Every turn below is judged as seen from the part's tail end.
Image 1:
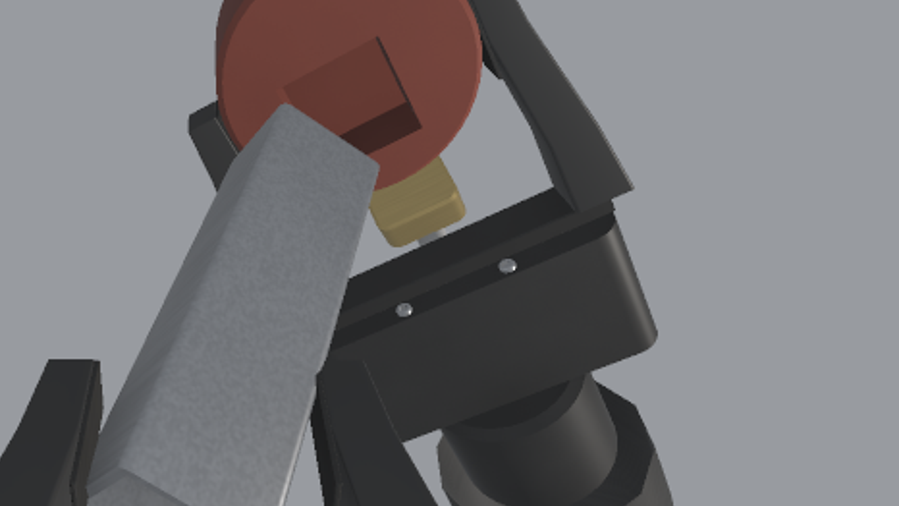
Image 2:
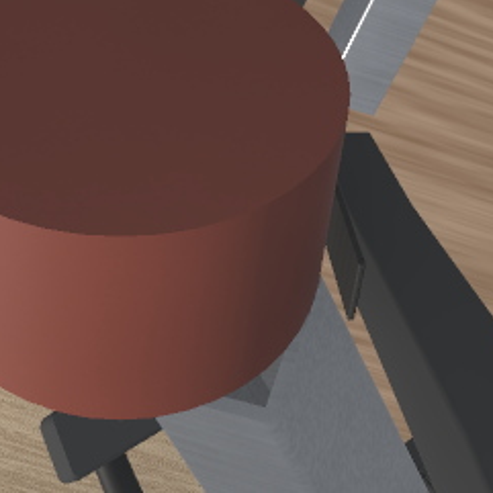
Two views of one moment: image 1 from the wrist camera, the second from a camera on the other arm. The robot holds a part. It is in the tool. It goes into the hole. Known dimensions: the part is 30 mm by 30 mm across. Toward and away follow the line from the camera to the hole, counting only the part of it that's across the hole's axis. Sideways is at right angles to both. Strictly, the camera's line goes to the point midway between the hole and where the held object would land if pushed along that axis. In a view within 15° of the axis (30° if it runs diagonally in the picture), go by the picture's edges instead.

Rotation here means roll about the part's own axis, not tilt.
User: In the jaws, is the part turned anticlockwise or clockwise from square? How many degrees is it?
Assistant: 27 degrees clockwise
